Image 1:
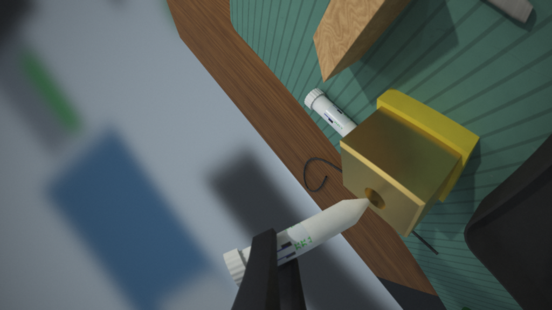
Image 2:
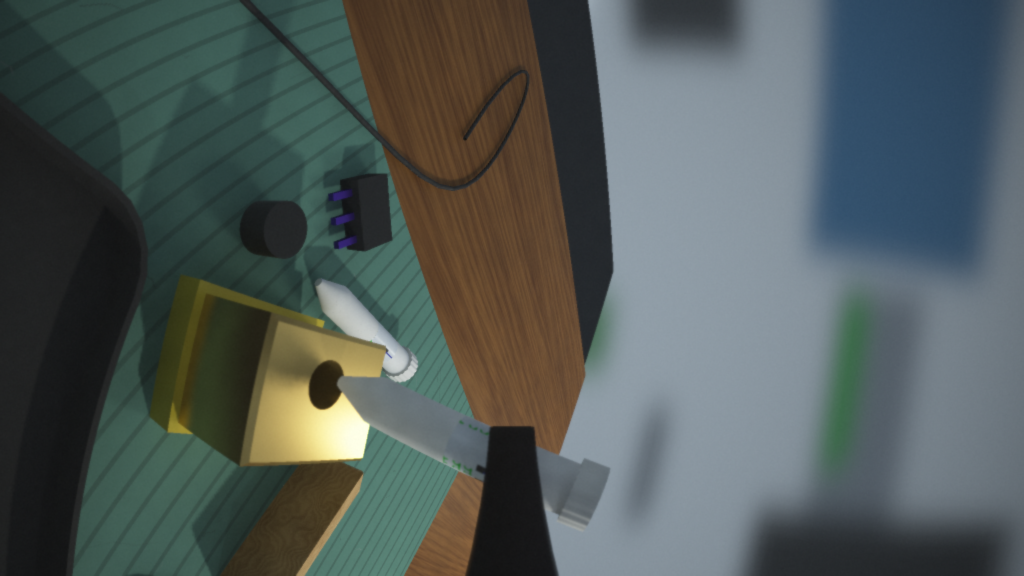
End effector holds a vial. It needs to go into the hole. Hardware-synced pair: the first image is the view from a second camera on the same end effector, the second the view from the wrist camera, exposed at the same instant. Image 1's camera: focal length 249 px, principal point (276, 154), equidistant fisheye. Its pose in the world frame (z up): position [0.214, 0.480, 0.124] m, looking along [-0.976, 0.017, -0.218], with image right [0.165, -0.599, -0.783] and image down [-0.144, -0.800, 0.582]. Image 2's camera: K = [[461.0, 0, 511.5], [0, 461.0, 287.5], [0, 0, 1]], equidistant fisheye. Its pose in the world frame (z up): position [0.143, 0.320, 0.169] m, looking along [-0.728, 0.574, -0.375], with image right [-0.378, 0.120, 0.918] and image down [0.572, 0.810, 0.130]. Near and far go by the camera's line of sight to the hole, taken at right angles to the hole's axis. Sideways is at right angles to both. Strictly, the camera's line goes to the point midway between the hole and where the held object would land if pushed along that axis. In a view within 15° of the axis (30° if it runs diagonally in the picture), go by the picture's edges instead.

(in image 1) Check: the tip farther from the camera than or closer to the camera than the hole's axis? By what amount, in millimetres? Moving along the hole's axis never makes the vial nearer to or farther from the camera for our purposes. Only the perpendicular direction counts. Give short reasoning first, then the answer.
Image 1: tip at (367, 201), hole at (374, 198)
Image 2: tip at (341, 381), hole at (326, 385)
Let g be the gap along the axis, d the offset away from image 1's camera, and s the offset downward in image 1
s ≈ -2.2 mm
In image 1 it looks 4.4 mm out along the axis: 0.92 g + 0.4 d = 4.4
In image 2 it looks -2.9 mm across the axis (down is positive): -0.99 d - 0.16 s = -2.9
Solving: g = 3.4 mm, d = 3.3 mm
Final answer: 3.3 mm farther

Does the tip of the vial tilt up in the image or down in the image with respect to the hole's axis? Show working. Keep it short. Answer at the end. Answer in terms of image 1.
Tip at (367, 201)
50 mm back along its center line: (298, 239)
If it were straight, that would be at (307, 254)
The difference has a component of 16.9 px up in the image
At about 1.69 px/mm, that's 16.9 / 1.69 = 10.0 mm
Its rear end leans asin(10.0 / 50) = 12° that way, so its tip points down in the image
Final answer: Down
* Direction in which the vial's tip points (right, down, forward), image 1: [0.89, -0.38, 0.24]
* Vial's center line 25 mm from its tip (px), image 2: (400, 412)
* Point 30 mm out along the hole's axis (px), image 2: (395, 408)
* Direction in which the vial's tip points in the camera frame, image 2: [-0.91, -0.33, 0.26]
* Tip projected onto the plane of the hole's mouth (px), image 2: (334, 379)
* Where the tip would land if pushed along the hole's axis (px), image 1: (371, 197)
